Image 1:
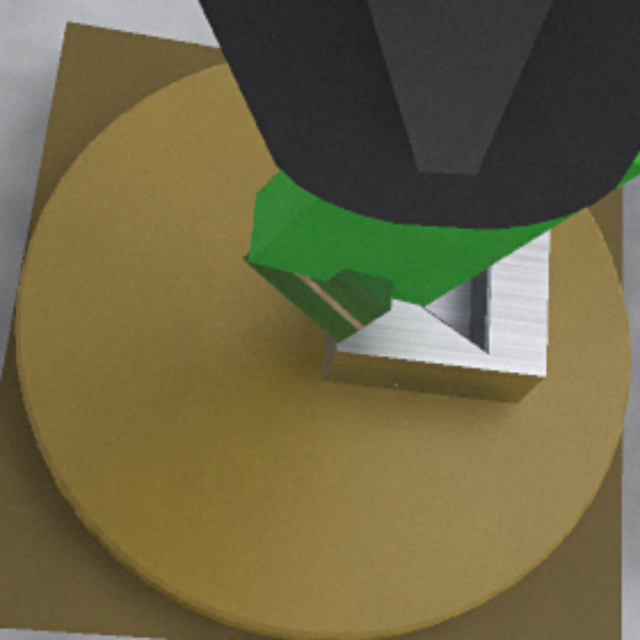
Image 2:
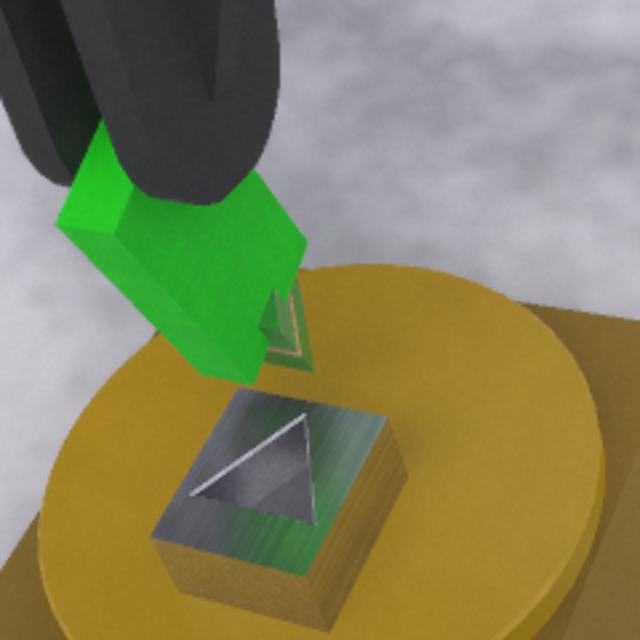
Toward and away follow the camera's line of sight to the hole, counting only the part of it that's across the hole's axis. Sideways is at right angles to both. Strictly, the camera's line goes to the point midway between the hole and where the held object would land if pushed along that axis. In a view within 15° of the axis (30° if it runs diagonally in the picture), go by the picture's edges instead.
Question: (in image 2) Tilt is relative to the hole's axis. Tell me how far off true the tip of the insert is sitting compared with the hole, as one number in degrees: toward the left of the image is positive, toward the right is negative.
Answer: -10.7°
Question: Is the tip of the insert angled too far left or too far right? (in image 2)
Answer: Too far right
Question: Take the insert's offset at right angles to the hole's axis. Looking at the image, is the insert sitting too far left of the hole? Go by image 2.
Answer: No
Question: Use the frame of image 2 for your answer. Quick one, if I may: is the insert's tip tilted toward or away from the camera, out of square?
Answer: Away
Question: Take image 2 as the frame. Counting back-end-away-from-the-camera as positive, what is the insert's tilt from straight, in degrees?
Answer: -12.9 degrees
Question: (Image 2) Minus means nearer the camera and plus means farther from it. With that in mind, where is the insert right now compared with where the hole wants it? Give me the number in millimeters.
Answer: +11.1 mm
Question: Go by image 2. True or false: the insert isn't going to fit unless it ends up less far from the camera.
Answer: True
